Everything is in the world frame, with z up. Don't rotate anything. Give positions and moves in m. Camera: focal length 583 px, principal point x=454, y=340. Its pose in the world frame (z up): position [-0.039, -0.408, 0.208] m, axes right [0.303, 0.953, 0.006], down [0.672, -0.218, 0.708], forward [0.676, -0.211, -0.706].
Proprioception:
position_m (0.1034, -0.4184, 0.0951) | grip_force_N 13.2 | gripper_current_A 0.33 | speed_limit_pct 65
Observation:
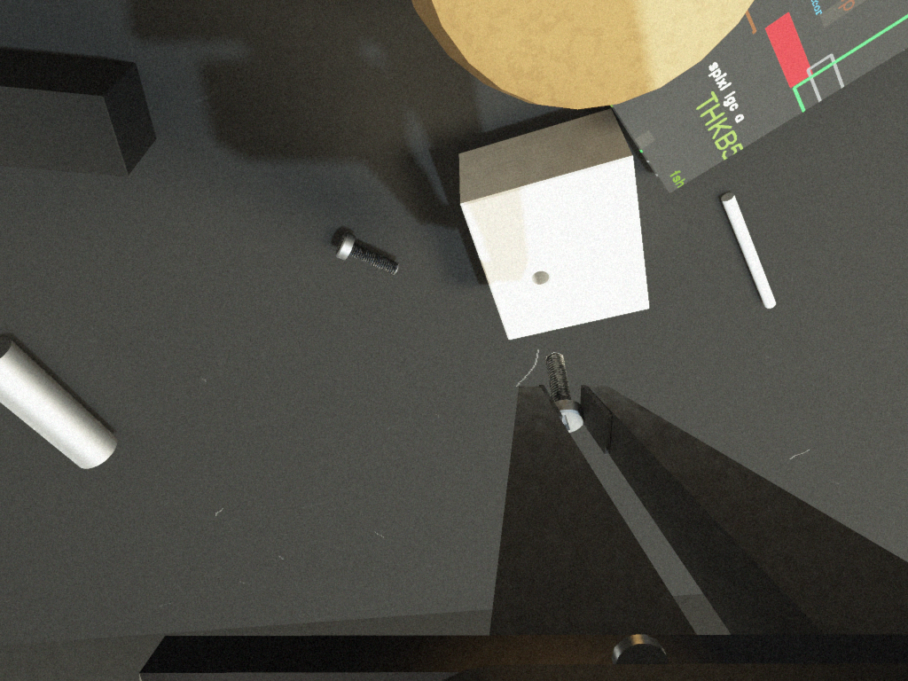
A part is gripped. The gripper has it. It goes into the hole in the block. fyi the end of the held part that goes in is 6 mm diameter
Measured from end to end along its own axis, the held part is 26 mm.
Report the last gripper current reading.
0.33 A
